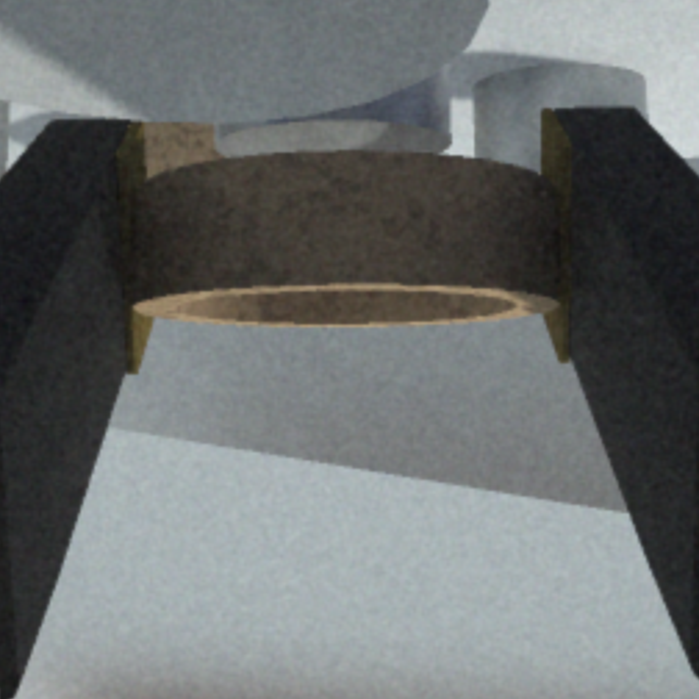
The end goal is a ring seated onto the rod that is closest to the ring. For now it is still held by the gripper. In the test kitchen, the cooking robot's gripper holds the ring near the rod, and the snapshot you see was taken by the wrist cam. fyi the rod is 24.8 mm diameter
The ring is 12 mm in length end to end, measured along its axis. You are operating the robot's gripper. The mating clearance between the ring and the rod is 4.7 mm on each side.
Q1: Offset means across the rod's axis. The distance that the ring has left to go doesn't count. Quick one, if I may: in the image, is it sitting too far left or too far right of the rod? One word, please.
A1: right
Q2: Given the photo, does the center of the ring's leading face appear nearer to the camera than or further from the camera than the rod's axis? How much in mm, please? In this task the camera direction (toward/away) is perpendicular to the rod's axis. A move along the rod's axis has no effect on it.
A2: Nearer, 1.6 mm
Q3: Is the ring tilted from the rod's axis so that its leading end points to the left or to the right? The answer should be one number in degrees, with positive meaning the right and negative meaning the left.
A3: 1
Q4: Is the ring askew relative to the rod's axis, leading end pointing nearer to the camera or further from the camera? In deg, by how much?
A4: 0°
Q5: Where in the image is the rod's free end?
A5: [333, 146]
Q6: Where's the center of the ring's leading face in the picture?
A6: [345, 191]
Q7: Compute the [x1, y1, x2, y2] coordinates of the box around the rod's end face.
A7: [215, 120, 451, 168]
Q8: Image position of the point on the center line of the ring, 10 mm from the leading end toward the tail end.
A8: [346, 289]
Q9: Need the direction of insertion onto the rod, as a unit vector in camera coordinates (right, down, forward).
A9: [-0.02, -0.96, 0.28]
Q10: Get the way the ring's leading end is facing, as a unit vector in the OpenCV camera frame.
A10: [-0.01, -0.96, 0.28]
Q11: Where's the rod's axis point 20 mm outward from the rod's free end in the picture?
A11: [336, 340]
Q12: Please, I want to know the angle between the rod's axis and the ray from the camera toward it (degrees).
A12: 78°
